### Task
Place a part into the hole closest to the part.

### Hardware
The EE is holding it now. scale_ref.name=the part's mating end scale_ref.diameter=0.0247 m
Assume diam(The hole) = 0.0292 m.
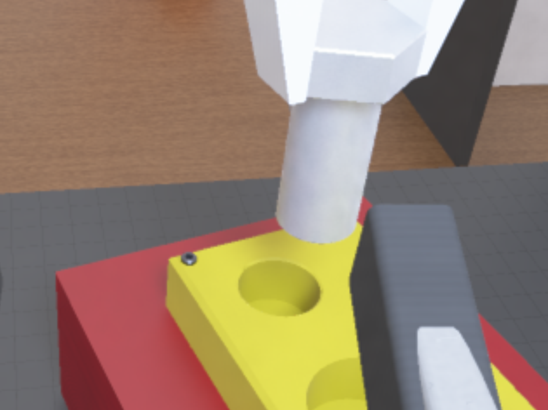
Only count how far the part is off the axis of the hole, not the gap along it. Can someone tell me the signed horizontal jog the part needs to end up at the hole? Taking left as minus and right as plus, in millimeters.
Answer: -8 mm

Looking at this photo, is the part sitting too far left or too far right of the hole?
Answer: It's sitting too far right.

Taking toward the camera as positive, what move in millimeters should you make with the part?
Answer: -13 mm
